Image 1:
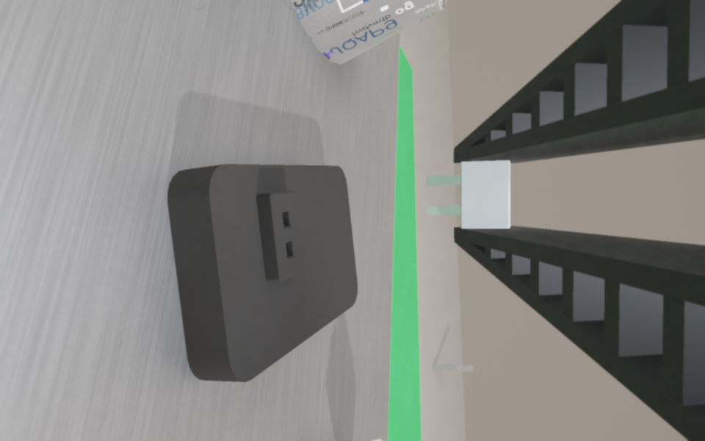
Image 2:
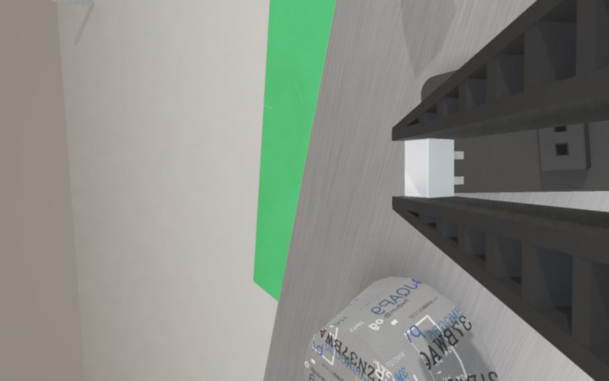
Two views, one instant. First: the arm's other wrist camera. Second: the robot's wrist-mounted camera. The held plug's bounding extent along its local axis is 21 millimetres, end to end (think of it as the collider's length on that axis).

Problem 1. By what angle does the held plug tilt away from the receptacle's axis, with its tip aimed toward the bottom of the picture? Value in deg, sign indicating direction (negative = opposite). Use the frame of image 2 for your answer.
5
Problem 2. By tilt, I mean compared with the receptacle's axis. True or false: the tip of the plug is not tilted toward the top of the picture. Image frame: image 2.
True
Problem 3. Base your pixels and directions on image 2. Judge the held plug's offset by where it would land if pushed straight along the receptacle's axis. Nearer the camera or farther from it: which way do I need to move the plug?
Nearer the camera.
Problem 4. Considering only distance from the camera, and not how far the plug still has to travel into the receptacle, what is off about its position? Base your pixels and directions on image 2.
It is too far from the camera
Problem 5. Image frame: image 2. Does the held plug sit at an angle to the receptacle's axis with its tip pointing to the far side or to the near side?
Near side
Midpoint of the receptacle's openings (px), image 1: (289,234)
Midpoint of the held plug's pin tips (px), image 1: (427,195)
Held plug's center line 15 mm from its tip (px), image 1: (484,194)
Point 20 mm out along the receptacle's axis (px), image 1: (360,228)
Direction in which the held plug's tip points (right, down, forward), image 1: [-0.96, 0.00, 0.29]
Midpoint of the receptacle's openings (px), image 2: (560,138)
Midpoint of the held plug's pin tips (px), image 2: (460,167)
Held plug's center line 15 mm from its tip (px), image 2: (429,168)
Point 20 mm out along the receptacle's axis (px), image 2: (532,141)
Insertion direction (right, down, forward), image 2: [0.78, -0.12, 0.61]
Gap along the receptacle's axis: 34.0 mm
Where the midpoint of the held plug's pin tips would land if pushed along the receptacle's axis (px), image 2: (512,159)
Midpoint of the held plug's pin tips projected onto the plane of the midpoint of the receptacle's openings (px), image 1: (313,206)
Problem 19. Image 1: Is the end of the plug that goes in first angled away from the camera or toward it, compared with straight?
toward
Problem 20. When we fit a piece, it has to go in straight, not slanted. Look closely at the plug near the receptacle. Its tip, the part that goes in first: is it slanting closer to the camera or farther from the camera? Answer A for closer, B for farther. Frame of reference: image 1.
A
